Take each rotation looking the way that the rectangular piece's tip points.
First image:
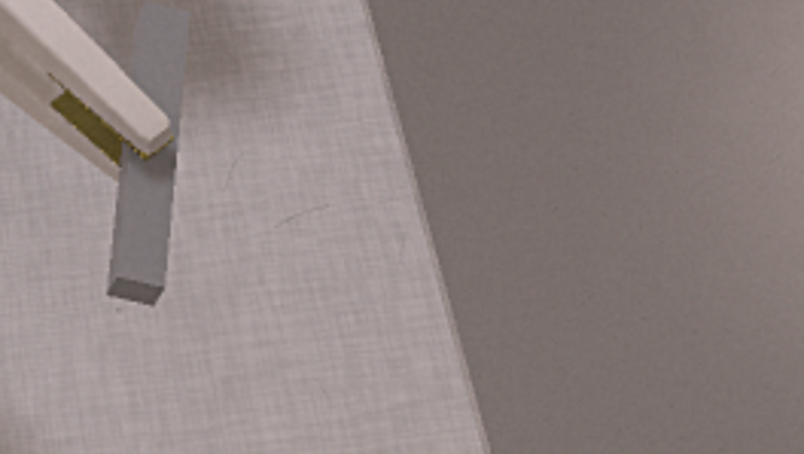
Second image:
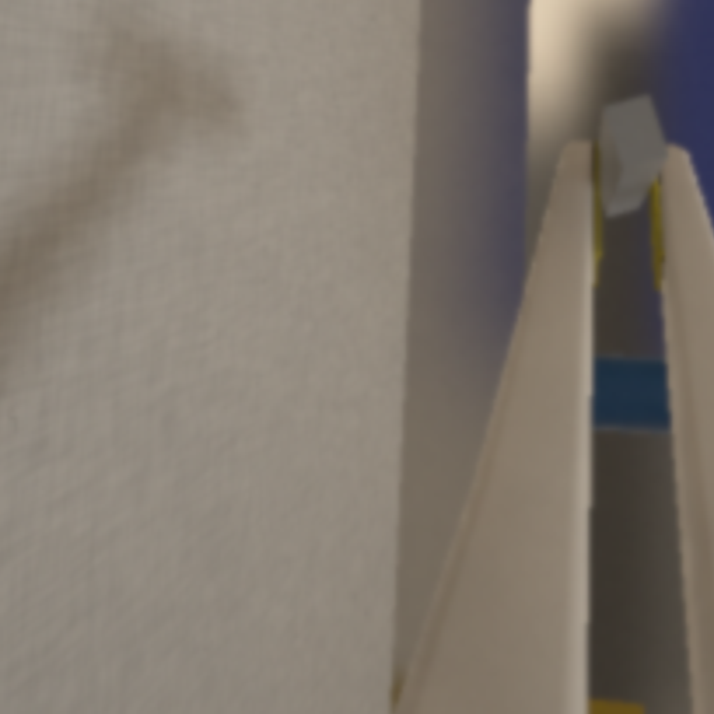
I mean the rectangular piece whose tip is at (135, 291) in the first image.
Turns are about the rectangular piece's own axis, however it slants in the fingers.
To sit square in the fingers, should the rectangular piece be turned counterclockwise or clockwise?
clockwise

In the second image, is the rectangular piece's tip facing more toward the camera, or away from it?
away

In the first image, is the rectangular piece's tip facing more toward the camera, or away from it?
toward
